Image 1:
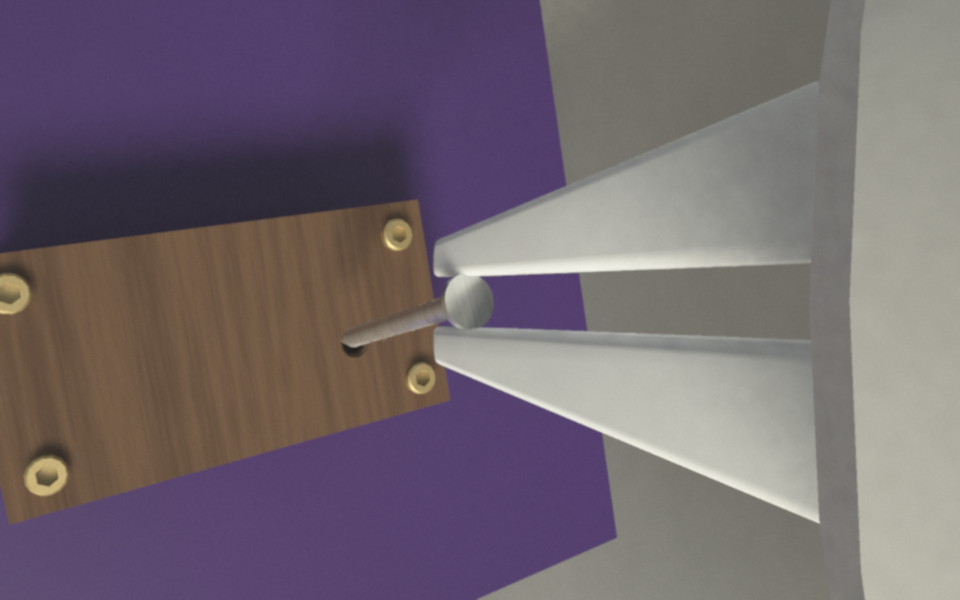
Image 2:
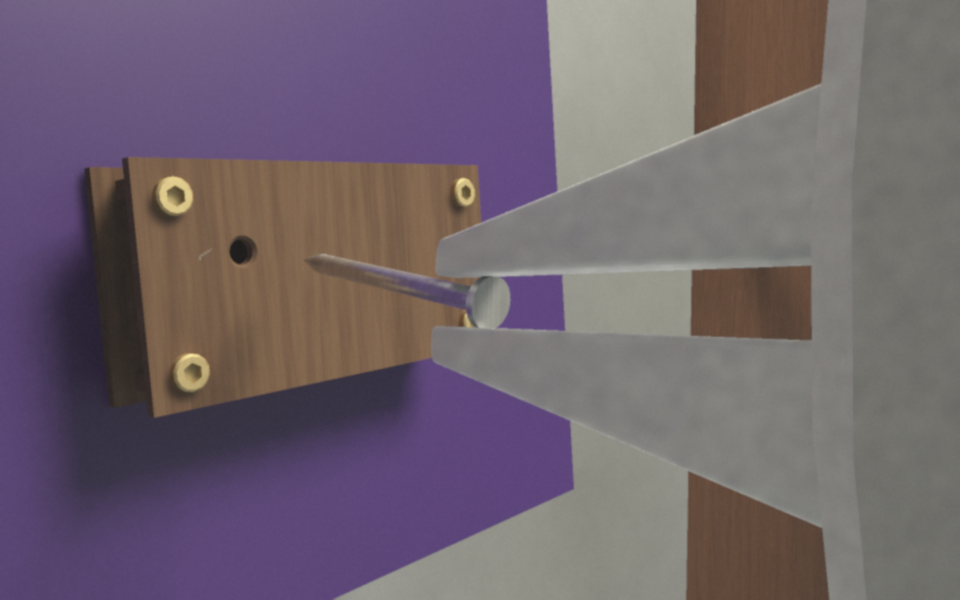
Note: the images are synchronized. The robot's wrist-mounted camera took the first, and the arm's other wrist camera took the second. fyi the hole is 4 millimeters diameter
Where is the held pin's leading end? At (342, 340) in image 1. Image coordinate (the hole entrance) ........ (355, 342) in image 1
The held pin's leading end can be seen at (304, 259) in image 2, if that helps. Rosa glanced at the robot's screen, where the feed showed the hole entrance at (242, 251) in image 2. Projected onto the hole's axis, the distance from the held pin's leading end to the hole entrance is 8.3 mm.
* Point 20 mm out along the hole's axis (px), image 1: (408, 348)
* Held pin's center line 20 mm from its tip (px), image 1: (397, 323)
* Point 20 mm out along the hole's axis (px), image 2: (320, 247)
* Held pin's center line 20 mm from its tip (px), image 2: (388, 279)
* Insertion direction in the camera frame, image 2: [-0.73, -0.01, 0.69]
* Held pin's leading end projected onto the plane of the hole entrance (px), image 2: (274, 261)
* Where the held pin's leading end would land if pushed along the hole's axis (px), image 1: (323, 338)

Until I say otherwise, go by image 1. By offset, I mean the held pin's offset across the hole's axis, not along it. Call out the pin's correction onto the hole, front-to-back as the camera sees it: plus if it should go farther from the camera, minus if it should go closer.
+5.7 mm

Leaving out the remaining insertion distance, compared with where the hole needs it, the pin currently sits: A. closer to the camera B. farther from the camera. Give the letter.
A

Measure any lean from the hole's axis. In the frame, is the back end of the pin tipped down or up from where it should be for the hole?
up

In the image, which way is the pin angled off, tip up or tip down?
Tip down

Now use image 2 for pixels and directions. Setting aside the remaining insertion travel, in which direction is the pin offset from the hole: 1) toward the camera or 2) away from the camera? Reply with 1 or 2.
2

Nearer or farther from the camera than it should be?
farther

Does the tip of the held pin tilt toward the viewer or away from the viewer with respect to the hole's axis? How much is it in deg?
1 degree away

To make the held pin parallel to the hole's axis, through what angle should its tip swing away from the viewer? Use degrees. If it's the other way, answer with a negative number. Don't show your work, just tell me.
-1

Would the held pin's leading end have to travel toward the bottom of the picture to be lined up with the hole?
No

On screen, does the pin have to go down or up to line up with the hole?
Up
